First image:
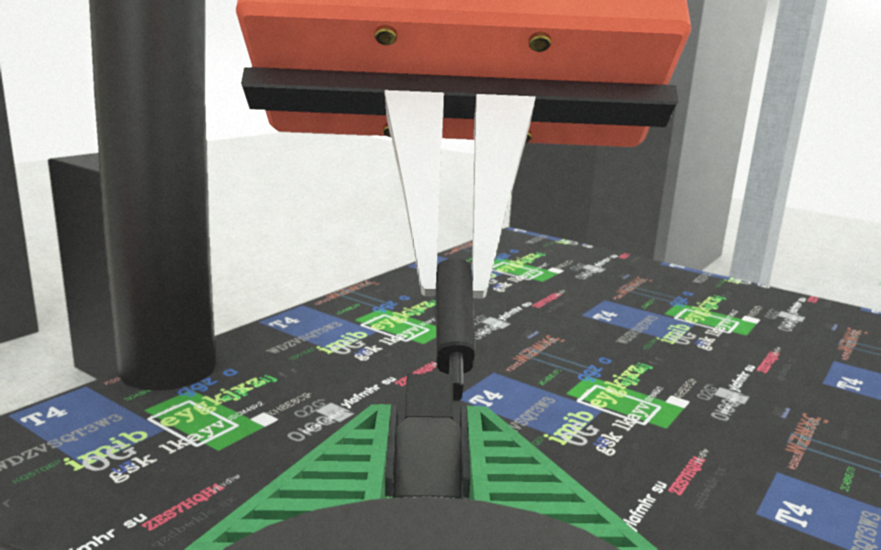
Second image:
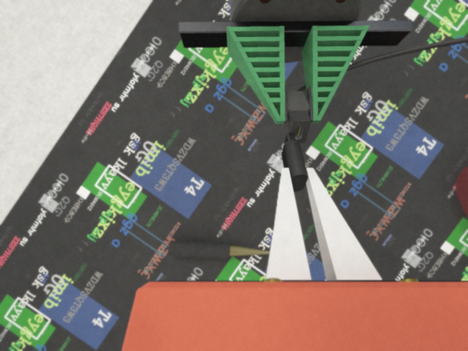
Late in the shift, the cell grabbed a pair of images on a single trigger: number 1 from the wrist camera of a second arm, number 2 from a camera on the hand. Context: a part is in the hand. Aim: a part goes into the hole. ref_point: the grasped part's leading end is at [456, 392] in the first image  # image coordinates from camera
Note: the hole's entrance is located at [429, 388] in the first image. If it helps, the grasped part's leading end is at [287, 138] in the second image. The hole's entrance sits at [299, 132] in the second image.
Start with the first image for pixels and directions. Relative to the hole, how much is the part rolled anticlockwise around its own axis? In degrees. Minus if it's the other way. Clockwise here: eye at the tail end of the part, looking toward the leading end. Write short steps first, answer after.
Across its leading end, its midline runs from [450, 392] to [462, 392]
Matched to the hole, that would run from [450, 392] to [462, 392]
So it's rolled about 0°
Answer: 0
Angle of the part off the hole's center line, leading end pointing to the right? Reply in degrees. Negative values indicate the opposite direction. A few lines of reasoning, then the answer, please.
Leading end at [456, 392]
20 mm back along its center line: [454, 304]
If it were straight, that would be at [456, 301]
The difference has a component of 2.4 px to the left
At about 4.82 px/mm, that's 2.4 / 4.82 = 0.5 mm
Its tail end leans asin(0.5 / 20) = 1° that way, so its leading end points to the right
Answer: 1
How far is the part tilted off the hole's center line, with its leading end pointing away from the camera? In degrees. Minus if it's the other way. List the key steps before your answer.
Leading end at [456, 392]
20 mm back along its center line: [454, 304]
If it were straight, that would be at [456, 301]
The difference has a component of 2.6 px further from the camera
At about 2.27 px/mm, that's 2.6 / 2.27 = 1.1 mm
Its tail end leans asin(1.1 / 20) = 3° that way, so its leading end points nearer to the camera
Answer: -3
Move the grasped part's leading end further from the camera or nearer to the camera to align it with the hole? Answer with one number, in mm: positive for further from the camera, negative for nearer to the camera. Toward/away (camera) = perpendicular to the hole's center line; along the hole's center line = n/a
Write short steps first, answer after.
The first image: leading end at [456, 392], hole at [429, 388]
The second image: leading end at [287, 138], hole at [299, 132]
Let g be the gap along the axis, d the offset away from the first image's camera, and s the offset to the right in the first image
s ≈ 5.2 mm
In the first image it looks -0.8 mm out along the axis: 0.93 g - 0.37 d + 0.01 s = -0.8
In the second image it looks 1.0 mm out along the axis: 0.7 g + 0.67 d - 0.27 s = 1.0
Solving: g = 0.4 mm, d = 3.2 mm
Answer: -3.2
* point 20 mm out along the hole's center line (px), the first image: [431, 295]
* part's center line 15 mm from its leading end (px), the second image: [293, 161]
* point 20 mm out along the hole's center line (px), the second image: [307, 163]
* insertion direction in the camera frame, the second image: [-0.02, -0.78, 0.63]
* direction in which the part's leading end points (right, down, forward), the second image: [-0.05, -0.81, 0.58]
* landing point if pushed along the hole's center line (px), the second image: [287, 137]
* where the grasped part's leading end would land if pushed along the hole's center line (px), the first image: [456, 394]
